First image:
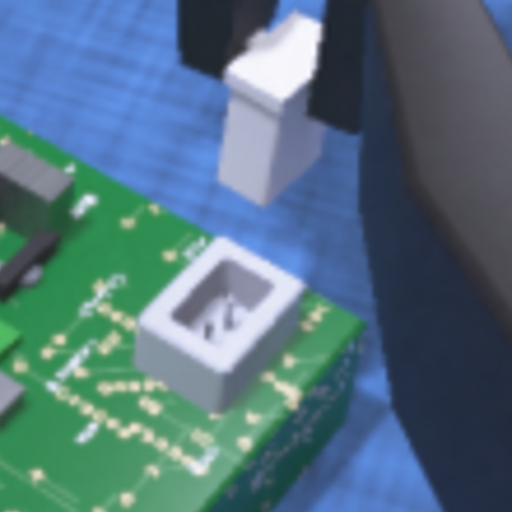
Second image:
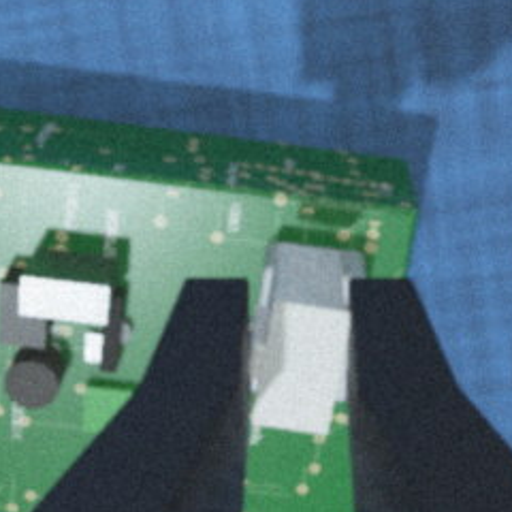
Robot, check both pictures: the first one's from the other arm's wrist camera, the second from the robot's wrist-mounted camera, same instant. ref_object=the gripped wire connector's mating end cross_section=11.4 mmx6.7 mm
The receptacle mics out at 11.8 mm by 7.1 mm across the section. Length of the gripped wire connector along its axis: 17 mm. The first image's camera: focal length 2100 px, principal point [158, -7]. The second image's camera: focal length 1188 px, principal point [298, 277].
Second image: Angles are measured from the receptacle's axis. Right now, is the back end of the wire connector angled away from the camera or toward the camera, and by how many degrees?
Toward the camera, 1.5 degrees
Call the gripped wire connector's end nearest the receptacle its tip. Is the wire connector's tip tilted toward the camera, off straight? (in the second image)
No.
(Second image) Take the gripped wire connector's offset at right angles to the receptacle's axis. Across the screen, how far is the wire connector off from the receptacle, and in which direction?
0.7 mm to the left
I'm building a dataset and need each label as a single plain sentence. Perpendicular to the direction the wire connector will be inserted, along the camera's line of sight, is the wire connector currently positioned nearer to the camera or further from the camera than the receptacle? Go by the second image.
It is positioned nearer to the camera.
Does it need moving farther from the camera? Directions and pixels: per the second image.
Yes.
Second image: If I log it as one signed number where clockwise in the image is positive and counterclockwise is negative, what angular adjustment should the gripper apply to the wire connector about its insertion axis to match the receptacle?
-2.2°
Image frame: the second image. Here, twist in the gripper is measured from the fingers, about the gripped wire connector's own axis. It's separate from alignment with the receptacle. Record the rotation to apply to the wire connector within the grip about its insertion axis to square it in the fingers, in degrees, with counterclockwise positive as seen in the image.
+9.9°
